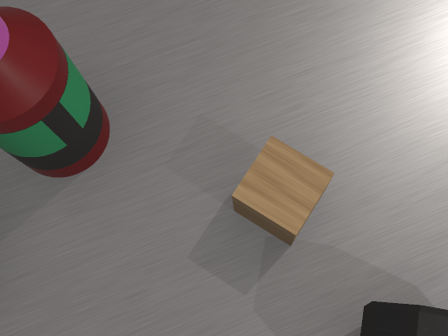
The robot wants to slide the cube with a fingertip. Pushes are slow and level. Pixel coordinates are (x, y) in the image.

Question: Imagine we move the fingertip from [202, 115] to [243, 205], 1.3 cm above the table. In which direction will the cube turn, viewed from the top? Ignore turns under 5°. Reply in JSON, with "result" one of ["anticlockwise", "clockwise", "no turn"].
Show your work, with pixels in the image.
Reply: In the image, it goes mostly down.
The center of mass is at [281, 193].
The push's line passes left of the center of mass.
Pushing down, left of the center of mass, turns it counterclockwise.
Answer: {"result": "anticlockwise"}
